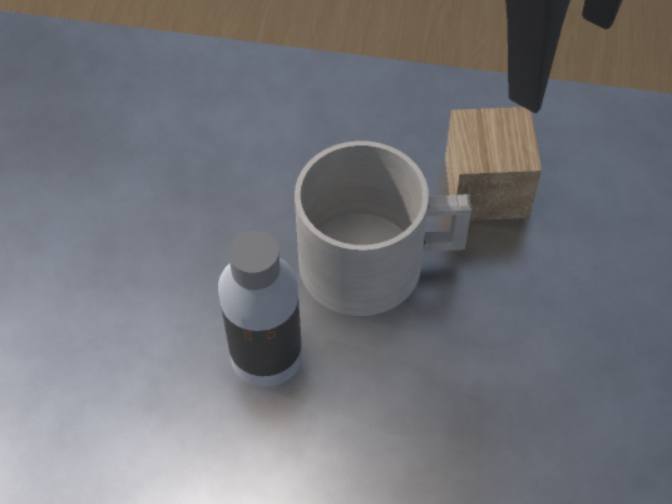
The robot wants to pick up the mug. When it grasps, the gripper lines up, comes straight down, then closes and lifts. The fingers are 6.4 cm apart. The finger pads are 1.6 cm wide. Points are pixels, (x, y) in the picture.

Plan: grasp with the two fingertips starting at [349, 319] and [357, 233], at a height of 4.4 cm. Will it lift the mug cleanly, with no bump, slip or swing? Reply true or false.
true
